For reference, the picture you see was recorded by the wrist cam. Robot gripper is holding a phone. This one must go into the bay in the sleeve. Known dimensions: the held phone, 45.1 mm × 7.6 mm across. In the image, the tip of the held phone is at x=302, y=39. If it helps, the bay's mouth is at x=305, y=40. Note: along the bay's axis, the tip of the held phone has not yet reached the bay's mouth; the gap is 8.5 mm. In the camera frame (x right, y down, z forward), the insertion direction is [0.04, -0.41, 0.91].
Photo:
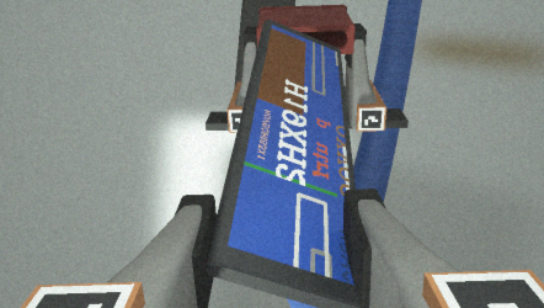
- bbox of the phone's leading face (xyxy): [264, 20, 339, 56]
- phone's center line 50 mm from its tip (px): x=298, y=98
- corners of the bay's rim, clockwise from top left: x=263, y=33, x=347, y=31, x=347, y=48, x=264, y=50
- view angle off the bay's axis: 19°
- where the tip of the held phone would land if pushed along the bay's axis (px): x=301, y=34
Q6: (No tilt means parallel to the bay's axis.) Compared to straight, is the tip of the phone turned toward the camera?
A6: Yes
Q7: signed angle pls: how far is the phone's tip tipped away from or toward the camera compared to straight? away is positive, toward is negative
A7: -11°
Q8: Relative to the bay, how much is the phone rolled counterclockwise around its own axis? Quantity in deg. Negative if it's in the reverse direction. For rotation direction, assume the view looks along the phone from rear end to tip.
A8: -26
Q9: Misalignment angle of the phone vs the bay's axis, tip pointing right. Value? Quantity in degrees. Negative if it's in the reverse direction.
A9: 5
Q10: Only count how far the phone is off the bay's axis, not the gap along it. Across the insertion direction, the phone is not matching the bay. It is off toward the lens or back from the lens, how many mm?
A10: Toward the lens, 4 mm.
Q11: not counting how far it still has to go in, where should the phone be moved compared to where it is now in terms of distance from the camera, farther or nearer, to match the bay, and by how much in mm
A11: farther, 4 mm
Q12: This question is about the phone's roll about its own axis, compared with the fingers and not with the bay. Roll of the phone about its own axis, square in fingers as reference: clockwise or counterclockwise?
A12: clockwise
